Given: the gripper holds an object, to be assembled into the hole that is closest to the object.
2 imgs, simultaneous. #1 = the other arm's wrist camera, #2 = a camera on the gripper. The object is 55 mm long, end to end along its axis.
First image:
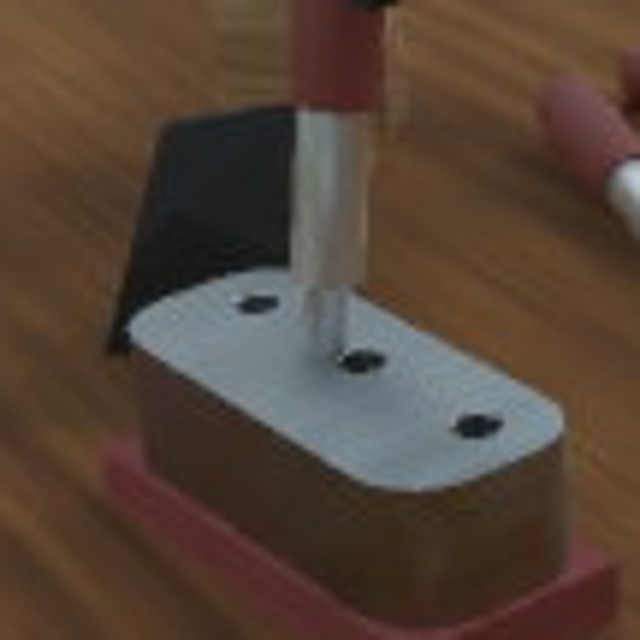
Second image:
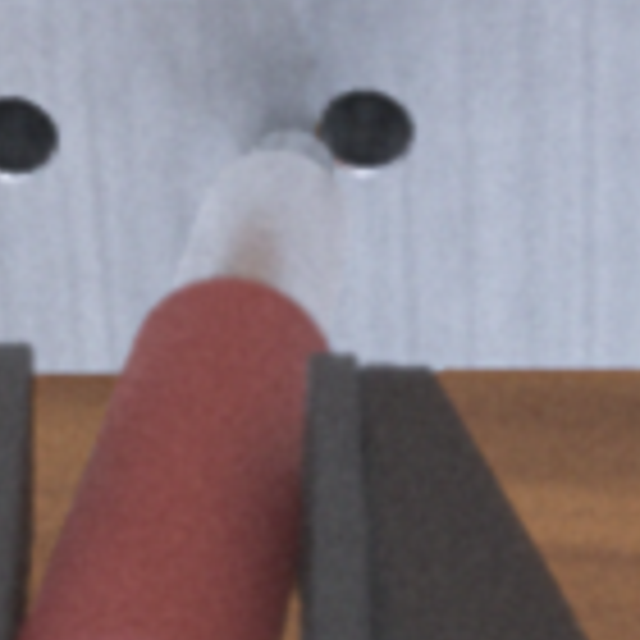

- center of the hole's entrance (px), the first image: (361, 360)
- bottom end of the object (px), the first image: (324, 348)
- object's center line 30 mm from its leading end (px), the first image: (336, 53)
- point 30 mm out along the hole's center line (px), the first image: (341, 78)
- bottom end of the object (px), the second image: (291, 169)
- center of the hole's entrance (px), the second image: (365, 132)
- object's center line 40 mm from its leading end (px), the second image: (183, 537)
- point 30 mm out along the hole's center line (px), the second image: (357, 492)
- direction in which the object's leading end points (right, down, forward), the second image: [0.18, -0.26, 0.95]
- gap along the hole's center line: 1 mm
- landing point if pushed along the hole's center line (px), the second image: (292, 163)
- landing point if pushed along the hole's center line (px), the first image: (324, 353)

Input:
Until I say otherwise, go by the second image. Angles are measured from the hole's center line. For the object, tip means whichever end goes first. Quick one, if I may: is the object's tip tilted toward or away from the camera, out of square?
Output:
Away

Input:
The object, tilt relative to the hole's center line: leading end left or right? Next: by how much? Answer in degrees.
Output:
right, 4°

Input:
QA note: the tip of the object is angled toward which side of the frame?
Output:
Right

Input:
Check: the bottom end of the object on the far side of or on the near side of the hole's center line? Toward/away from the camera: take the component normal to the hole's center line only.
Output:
far side

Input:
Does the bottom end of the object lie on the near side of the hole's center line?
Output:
no

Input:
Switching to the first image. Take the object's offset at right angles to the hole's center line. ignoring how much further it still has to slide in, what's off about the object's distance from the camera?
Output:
it's too far

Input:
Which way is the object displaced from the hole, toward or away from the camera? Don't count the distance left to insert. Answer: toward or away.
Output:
away
